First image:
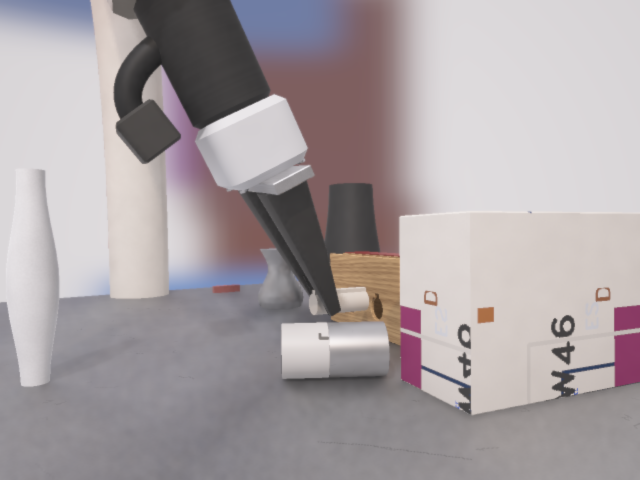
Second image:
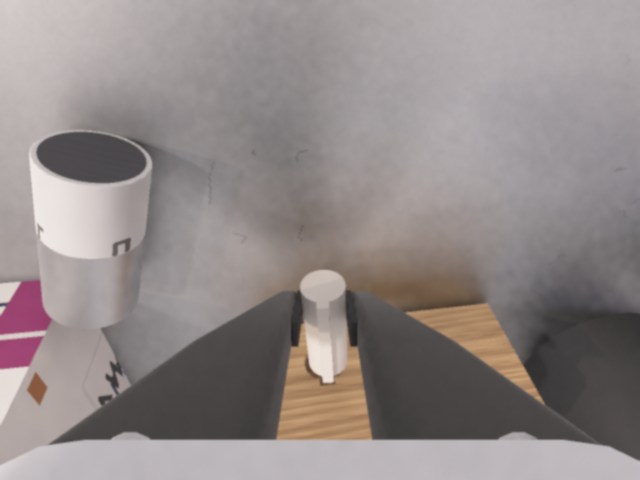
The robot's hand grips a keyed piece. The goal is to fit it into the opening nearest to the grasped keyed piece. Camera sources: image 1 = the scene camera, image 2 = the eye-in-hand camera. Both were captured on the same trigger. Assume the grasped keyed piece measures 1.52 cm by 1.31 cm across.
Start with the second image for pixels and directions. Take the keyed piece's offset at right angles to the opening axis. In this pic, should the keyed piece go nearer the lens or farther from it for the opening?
Farther
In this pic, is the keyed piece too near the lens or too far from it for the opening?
Too near
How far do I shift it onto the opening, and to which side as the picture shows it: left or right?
1.1 mm to the left
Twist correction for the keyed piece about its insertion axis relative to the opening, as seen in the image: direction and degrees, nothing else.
counterclockwise 7°
